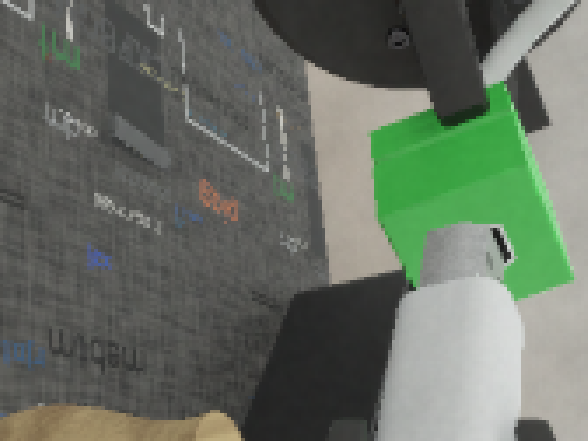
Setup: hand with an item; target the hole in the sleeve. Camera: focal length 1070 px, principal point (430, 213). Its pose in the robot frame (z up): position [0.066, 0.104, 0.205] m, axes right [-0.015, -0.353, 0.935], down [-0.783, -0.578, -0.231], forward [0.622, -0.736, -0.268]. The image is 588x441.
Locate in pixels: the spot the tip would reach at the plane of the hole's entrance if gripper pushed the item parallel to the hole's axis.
(453, 175)

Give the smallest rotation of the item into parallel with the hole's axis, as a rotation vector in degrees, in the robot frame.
[3, 9, 4]

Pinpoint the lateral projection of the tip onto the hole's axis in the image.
(495, 327)

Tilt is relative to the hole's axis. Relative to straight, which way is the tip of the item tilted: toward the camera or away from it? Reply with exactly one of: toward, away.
away

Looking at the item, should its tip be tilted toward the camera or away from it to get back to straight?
toward

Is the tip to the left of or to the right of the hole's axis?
Left

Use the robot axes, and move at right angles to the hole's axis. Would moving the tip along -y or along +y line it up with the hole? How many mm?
13.0 mm -y

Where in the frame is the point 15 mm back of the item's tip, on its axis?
(458, 333)

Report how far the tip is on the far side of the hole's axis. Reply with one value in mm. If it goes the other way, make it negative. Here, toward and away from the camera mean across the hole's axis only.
-13.4

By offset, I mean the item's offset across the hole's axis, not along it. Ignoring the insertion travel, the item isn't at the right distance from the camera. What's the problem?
It's too close to the camera.

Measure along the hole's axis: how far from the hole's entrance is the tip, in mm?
15.5 mm

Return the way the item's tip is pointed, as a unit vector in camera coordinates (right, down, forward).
[0.09, -0.58, 0.81]

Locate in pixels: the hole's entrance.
(479, 251)

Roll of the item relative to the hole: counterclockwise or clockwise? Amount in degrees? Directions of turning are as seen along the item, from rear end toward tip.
1° clockwise

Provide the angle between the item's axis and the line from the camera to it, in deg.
38

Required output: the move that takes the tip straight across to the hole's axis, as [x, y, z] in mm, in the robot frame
[-3.2, -13.0, -0.9]

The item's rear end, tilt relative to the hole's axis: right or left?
Left

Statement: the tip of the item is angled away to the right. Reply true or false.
true

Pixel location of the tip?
(467, 248)
